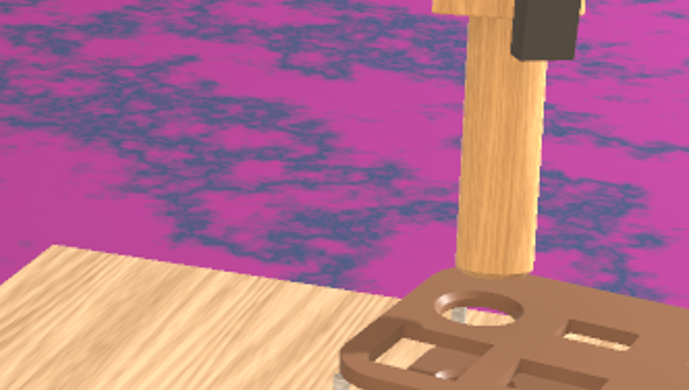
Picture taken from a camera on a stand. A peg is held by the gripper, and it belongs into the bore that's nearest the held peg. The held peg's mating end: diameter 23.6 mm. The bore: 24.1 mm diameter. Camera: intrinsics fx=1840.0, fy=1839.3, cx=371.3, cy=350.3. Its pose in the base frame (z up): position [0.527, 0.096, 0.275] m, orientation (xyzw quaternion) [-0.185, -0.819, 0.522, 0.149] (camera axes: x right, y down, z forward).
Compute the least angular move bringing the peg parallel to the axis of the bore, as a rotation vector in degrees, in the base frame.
[-9, 4, 0]
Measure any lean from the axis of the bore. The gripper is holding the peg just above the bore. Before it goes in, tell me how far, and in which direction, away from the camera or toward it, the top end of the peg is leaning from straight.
10 degrees, away from the camera
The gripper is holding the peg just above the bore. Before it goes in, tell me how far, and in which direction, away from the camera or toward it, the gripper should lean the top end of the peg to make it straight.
10 degrees, toward the camera
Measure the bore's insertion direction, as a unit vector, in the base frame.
[0.00, 0.00, -1.00]
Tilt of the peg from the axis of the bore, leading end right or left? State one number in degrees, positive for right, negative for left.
1
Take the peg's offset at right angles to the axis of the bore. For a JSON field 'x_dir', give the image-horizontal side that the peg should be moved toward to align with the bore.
left
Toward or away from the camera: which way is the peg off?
Toward the camera
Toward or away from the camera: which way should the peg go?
Away from the camera
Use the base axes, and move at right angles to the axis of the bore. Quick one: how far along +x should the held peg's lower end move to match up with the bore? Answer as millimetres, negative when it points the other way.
-2
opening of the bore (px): [479, 307]
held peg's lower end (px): [493, 272]
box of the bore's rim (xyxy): [440, 293, 517, 323]
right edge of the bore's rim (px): [517, 311]
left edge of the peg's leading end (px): [461, 270]
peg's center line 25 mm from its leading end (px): [498, 191]
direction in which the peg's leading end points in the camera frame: [-0.04, 0.97, 0.25]
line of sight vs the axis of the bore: 67 degrees
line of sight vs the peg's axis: 78 degrees
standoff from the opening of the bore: 16 mm
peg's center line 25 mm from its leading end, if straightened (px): [500, 194]
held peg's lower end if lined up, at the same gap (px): [483, 260]
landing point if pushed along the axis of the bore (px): [489, 320]
